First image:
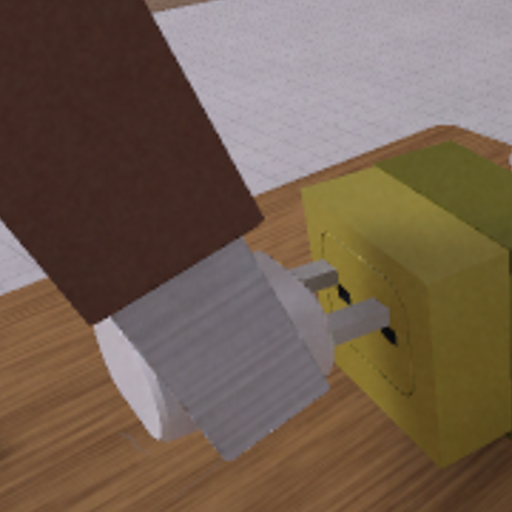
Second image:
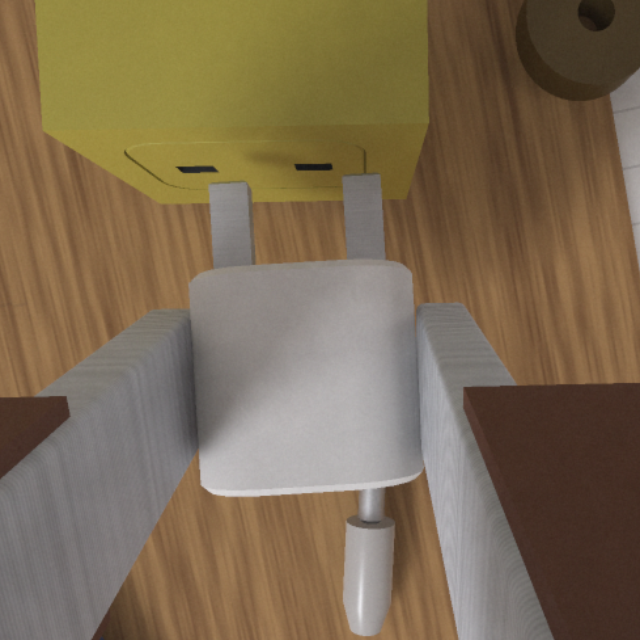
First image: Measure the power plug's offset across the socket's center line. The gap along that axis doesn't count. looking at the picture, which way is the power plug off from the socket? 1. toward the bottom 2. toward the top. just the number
2
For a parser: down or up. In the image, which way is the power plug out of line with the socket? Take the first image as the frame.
up
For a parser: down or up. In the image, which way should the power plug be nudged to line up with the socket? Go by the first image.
down
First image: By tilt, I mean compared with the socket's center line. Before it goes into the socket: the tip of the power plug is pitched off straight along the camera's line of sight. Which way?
Away from the lens
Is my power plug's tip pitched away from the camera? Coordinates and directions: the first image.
Yes.
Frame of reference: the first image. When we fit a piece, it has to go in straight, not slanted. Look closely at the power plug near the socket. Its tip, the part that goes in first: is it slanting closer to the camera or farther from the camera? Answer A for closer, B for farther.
B
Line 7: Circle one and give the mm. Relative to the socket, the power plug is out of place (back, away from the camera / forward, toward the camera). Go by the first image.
Forward, toward the camera, 15.4 mm
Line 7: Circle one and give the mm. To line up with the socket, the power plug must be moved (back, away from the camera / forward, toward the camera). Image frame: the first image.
Back, away from the camera, 15.4 mm
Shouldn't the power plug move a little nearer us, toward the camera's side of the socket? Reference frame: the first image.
No
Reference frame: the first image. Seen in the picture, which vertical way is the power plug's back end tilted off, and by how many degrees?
Up, 2°
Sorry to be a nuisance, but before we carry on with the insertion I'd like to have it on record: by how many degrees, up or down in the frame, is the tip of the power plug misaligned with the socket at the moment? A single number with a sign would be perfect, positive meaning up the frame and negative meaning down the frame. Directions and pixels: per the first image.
-2°
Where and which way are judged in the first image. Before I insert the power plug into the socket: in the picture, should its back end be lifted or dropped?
Dropped
